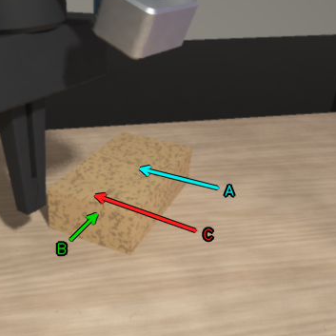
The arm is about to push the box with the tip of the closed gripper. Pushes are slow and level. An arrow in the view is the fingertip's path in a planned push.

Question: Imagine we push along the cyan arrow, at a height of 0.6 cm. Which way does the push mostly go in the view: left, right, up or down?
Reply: left

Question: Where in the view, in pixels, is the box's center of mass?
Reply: [125, 184]

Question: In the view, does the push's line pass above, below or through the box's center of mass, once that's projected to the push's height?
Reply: Above it

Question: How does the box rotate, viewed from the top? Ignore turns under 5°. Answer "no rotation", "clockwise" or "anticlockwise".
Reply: anticlockwise
